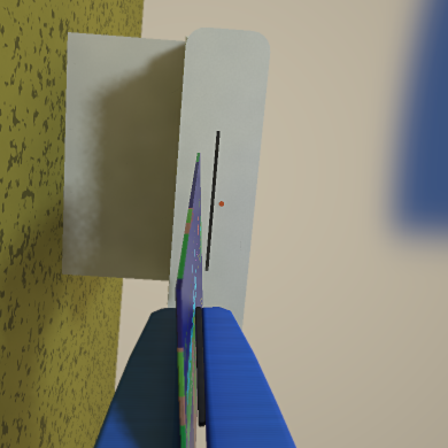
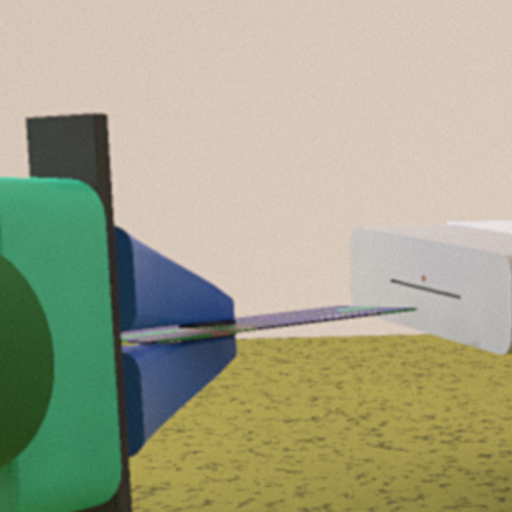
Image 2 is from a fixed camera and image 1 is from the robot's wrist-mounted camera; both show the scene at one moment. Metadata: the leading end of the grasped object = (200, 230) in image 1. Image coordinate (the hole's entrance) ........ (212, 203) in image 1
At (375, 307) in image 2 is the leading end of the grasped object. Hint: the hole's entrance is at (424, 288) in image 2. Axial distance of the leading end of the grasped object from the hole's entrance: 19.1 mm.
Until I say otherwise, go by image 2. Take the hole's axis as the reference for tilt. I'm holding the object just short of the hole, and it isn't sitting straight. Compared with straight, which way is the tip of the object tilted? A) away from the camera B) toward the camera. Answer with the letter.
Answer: A

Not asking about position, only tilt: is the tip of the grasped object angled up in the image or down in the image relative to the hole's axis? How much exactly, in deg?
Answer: up, 4°

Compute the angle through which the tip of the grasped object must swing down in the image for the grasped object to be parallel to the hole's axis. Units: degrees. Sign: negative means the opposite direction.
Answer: 4

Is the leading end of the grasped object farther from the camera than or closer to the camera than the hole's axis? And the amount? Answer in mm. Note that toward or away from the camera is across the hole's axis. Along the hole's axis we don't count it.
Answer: closer, 4.3 mm

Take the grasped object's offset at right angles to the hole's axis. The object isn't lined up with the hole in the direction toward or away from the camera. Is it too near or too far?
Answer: Too near

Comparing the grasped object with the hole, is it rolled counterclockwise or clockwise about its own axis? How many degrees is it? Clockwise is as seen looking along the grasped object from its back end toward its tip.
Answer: counterclockwise, 5°

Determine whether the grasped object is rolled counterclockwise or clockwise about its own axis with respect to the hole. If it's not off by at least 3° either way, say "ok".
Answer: counterclockwise

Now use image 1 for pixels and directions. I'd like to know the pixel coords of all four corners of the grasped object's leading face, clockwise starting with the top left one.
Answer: (197, 156), (200, 156), (202, 298), (200, 298)

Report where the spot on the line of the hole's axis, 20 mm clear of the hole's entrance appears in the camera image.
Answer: (215, 218)

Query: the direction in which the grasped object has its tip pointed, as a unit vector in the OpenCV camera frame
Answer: [0.05, -0.26, 0.96]

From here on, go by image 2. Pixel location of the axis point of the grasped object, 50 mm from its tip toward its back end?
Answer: (228, 326)

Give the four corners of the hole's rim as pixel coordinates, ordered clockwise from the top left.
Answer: (391, 278), (459, 295), (459, 299), (391, 282)

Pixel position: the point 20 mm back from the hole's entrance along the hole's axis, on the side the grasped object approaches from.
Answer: (367, 291)

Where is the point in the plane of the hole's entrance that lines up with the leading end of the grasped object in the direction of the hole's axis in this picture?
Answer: (430, 305)

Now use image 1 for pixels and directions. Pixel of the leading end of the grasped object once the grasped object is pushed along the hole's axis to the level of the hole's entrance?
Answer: (198, 214)

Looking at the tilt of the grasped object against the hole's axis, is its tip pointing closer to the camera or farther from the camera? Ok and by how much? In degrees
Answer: closer, 4°
